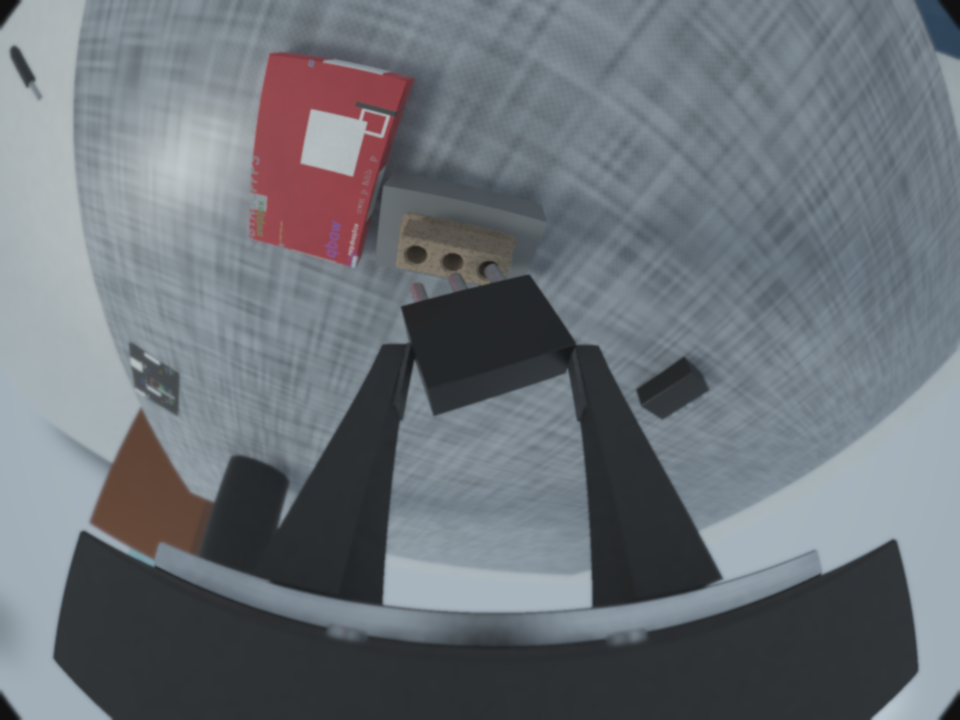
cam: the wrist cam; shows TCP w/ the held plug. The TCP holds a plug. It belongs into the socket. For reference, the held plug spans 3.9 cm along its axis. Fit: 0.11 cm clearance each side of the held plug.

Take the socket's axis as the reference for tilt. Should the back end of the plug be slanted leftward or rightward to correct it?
It should be slanted leftward.

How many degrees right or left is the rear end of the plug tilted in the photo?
22.6° right.

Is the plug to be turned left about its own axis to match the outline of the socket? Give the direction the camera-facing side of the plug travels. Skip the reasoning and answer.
No

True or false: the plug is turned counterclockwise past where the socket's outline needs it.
True

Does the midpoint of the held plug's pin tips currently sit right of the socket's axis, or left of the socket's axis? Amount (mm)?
Right, 1.3 mm

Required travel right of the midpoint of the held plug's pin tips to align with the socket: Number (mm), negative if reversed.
-1.3

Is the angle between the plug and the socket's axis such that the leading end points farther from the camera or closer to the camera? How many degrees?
Closer, 3.4°

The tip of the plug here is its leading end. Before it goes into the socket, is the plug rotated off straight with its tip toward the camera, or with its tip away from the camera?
It's rotated with its tip toward the camera.

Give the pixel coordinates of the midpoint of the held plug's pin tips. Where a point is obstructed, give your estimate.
x=454, y=278

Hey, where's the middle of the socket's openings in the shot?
x=452, y=263

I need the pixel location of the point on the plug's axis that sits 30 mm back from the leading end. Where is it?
x=490, y=352

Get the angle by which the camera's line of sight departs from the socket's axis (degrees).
31.9°

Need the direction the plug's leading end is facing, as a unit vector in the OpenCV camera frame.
[-0.35, -0.76, 0.55]

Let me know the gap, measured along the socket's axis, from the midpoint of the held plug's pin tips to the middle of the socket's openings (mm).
8.5 mm

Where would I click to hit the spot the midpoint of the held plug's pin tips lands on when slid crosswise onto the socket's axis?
x=450, y=277

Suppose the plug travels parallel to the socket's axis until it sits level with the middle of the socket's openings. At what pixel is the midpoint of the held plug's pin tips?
x=456, y=264

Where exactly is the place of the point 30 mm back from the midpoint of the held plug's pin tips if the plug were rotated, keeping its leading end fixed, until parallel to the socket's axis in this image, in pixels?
x=445, y=348
